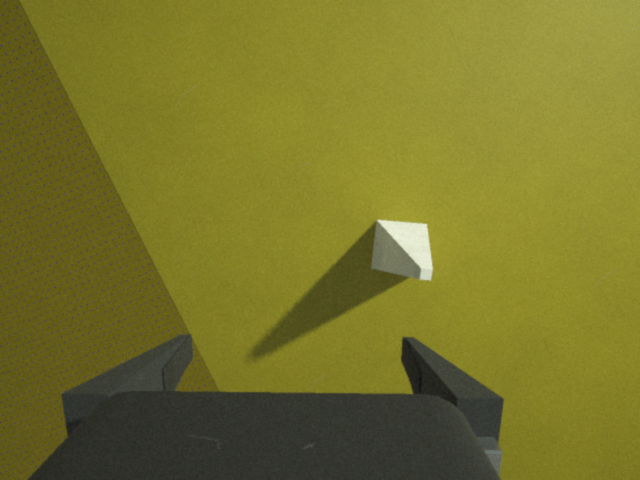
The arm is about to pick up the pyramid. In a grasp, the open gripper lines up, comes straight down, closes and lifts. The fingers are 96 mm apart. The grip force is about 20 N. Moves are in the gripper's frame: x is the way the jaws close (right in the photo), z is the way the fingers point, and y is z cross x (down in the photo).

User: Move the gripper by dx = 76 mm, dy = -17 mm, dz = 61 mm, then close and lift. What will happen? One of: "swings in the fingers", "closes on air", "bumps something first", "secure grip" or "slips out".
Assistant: secure grip

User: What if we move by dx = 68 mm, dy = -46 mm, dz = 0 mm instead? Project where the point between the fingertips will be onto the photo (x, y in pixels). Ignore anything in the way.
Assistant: (453, 250)

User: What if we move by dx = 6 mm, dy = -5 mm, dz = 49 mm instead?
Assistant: (311, 298)

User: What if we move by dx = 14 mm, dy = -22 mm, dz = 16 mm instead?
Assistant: (328, 290)

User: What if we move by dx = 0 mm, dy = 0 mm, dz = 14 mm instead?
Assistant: (298, 333)

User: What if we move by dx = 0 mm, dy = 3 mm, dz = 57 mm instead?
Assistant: (303, 306)

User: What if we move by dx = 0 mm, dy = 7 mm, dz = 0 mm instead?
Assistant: (297, 361)

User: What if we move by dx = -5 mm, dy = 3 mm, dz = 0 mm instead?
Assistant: (286, 353)

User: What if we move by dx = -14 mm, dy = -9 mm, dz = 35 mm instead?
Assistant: (276, 299)
